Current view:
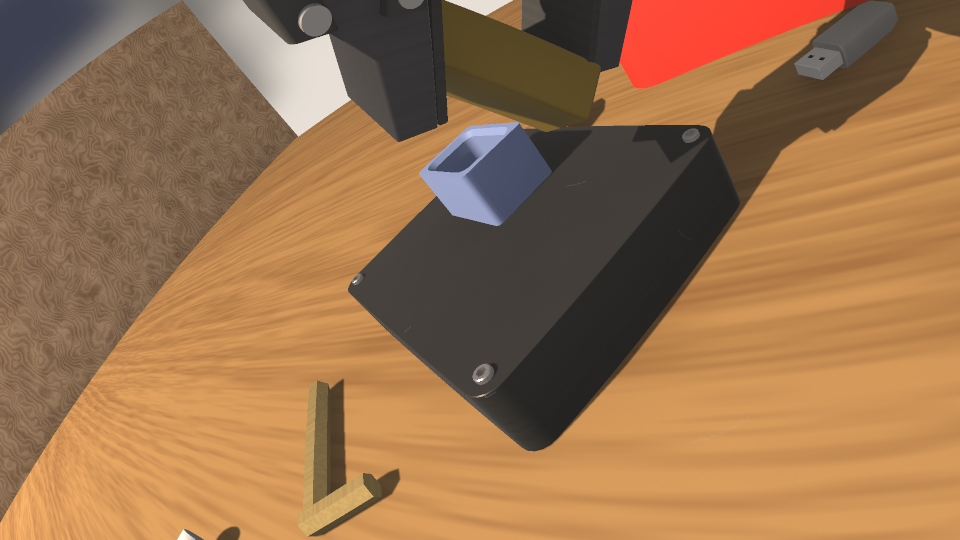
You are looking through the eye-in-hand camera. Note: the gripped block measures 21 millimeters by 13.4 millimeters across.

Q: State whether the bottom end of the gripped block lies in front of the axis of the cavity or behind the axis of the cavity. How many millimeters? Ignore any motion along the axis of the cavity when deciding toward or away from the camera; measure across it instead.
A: in front, 36.5 mm

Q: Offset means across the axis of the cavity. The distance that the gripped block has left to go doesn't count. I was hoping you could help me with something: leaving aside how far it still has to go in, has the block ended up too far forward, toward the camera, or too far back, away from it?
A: forward

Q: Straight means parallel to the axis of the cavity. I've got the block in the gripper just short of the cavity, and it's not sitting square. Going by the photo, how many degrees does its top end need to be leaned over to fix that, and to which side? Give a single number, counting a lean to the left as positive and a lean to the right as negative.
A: -33°

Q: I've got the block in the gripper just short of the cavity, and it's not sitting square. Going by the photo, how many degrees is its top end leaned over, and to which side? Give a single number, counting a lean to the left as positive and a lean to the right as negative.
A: 33°

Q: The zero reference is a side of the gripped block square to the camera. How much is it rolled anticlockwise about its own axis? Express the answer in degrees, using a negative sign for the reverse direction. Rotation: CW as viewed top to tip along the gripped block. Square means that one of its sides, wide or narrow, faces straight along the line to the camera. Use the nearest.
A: +21

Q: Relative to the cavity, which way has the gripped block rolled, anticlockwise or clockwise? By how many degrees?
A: 0 degrees

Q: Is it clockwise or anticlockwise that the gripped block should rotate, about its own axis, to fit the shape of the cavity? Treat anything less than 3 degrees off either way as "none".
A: none

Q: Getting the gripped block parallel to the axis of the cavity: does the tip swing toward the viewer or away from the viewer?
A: toward

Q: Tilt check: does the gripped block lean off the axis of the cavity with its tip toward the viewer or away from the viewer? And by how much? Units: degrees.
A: away, 4 degrees

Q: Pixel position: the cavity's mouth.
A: (465, 149)

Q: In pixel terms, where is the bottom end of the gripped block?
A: (573, 101)

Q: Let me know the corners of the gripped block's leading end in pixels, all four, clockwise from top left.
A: (559, 85), (601, 67), (589, 119), (548, 131)

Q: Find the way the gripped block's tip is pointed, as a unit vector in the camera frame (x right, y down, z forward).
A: [0.91, 0.24, 0.34]

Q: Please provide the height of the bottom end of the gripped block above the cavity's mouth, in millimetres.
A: 6.1 mm

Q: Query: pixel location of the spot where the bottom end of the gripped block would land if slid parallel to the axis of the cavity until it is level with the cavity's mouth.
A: (586, 122)
